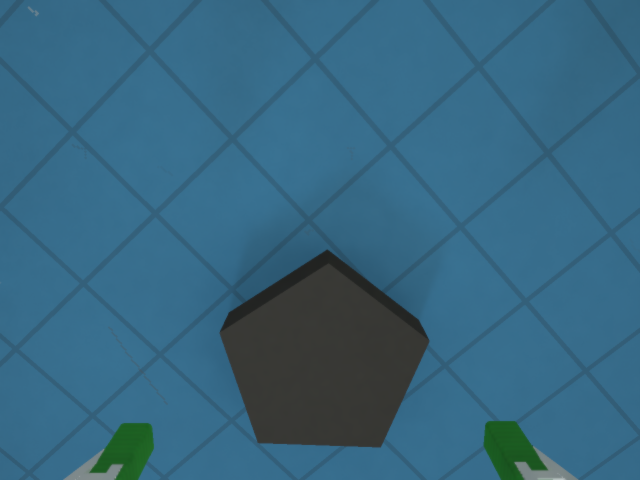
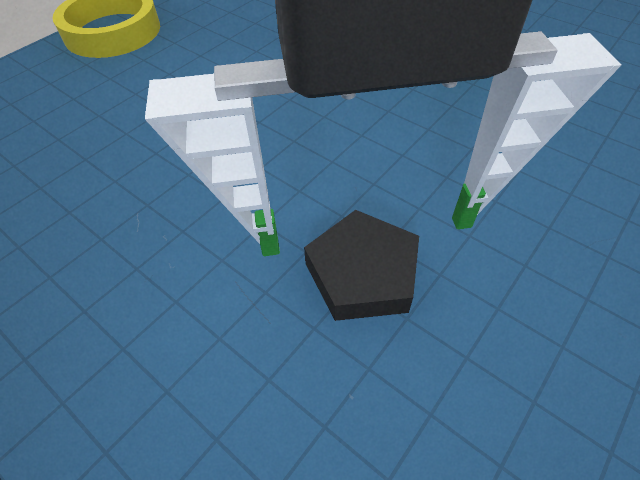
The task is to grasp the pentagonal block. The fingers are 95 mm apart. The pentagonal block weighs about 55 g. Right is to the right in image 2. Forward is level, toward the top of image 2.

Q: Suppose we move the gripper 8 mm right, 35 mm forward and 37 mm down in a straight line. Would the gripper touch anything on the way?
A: No
